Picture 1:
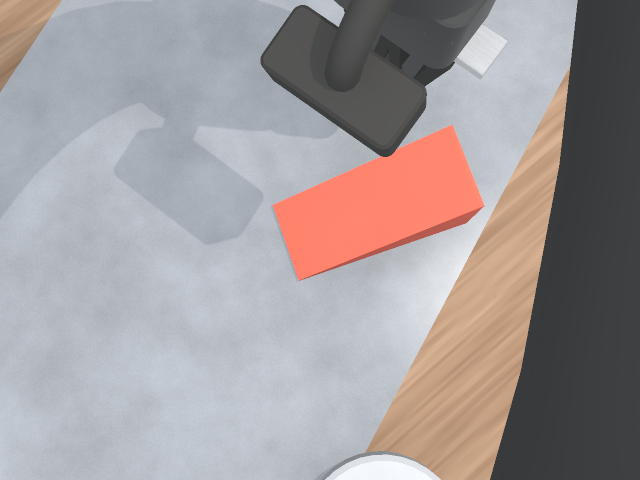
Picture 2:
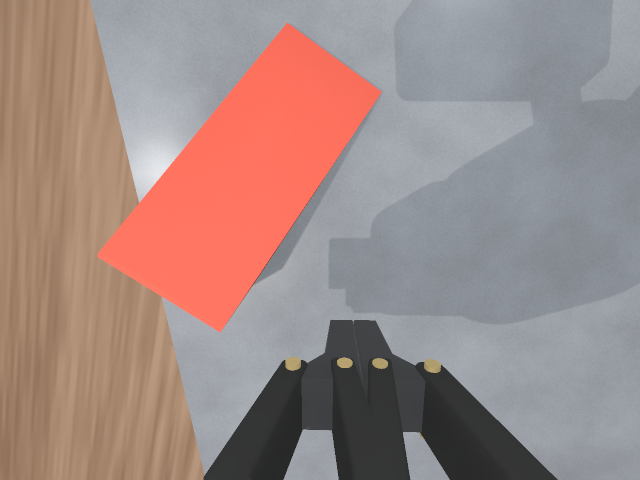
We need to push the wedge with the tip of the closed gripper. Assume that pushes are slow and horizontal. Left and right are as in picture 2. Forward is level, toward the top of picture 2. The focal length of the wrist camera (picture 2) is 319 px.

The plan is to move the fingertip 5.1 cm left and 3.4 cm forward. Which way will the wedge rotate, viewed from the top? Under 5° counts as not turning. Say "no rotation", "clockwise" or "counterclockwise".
clockwise

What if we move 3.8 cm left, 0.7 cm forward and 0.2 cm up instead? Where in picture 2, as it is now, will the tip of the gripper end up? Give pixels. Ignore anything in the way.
[258, 324]

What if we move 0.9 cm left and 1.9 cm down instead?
[329, 318]

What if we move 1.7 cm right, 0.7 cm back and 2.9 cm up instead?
[413, 407]

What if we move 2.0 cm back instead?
[351, 382]

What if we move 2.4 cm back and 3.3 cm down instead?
[347, 351]
